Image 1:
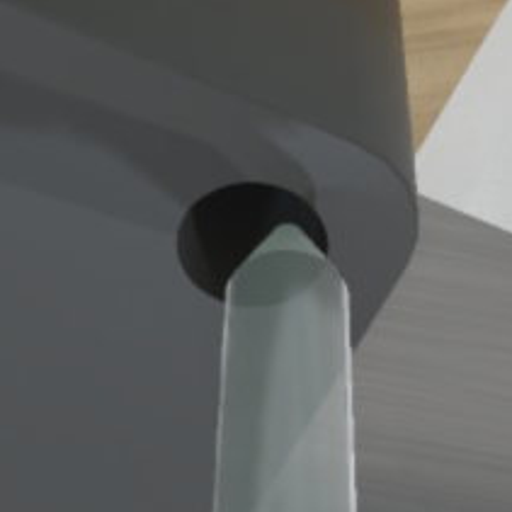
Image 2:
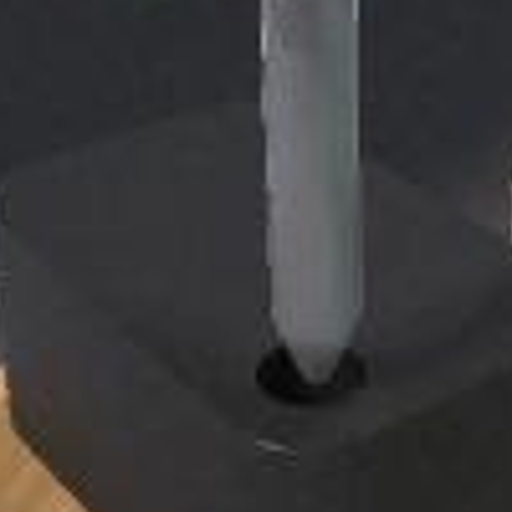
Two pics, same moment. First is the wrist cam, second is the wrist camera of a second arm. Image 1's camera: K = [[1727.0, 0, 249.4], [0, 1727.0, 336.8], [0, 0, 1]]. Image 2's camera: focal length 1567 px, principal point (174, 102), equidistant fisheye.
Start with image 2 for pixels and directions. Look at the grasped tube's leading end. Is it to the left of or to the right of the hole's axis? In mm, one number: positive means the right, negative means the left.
+0.6
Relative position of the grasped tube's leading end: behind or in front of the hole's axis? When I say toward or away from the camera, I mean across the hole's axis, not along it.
In front
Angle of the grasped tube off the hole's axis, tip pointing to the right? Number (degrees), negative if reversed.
+1
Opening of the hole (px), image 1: (252, 246)
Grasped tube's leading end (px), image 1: (287, 235)
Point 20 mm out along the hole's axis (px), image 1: (244, 413)
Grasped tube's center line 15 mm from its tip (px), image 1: (286, 361)
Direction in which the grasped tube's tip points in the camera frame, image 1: [0.02, -0.62, 0.78]
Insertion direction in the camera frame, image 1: [0.03, -0.61, 0.79]
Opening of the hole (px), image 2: (310, 373)
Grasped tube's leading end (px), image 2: (316, 378)
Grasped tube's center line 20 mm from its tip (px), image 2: (314, 209)
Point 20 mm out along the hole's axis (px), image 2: (310, 208)
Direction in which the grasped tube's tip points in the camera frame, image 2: [0.06, 0.90, 0.42]
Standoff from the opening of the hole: 1.8 mm
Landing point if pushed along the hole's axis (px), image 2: (316, 392)
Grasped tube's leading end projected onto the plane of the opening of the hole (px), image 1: (287, 222)
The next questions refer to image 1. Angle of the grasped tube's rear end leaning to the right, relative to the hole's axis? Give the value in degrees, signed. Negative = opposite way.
0
